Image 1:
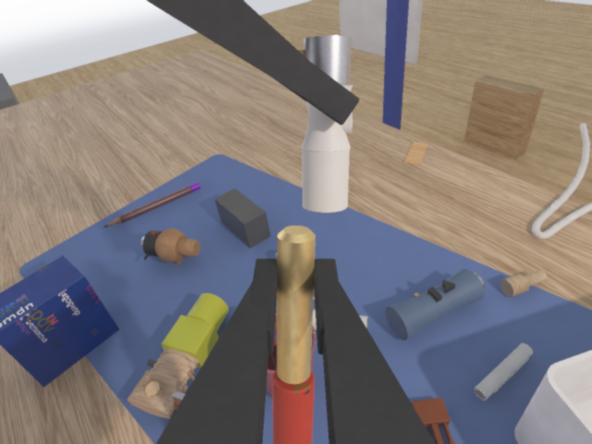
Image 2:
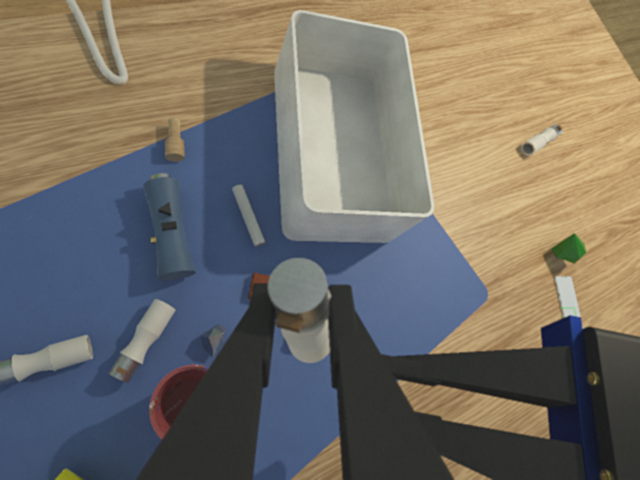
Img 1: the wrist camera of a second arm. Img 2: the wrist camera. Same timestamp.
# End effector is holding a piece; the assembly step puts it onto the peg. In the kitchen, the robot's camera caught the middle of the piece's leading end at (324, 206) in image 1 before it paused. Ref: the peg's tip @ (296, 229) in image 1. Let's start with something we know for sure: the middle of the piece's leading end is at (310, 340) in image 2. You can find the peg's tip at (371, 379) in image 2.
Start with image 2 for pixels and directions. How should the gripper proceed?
Move the piece 21.6 mm to the right and 13.9 mm toward the bottom of the picture. Then guide it straight on.
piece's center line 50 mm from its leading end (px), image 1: (327, 57)
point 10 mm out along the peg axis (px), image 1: (297, 198)
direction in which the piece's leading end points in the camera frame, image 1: [0.01, 0.95, 0.31]
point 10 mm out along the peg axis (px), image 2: (373, 373)
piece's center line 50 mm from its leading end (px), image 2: (299, 292)
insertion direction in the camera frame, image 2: [0.02, 0.49, 0.87]
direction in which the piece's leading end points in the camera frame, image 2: [0.04, 0.47, 0.88]
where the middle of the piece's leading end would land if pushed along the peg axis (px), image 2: (310, 340)
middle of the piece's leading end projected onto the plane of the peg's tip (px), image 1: (324, 207)

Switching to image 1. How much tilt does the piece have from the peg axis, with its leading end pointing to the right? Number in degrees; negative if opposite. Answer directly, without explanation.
1.6

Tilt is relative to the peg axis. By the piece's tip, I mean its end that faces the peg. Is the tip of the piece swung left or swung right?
It's swung right.
